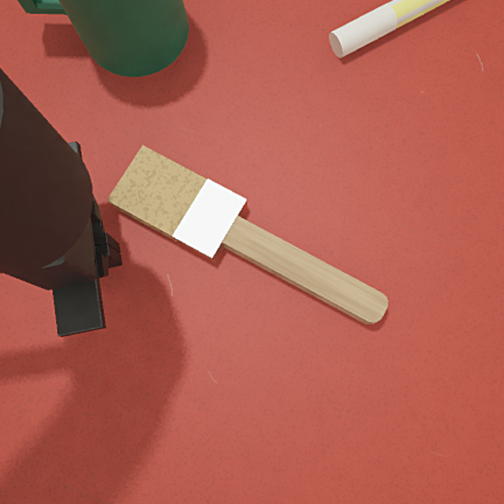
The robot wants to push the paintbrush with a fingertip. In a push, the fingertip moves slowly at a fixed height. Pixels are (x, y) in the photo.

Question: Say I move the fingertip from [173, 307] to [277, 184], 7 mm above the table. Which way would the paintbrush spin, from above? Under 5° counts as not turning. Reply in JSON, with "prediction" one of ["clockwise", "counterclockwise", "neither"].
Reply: {"prediction": "counterclockwise"}
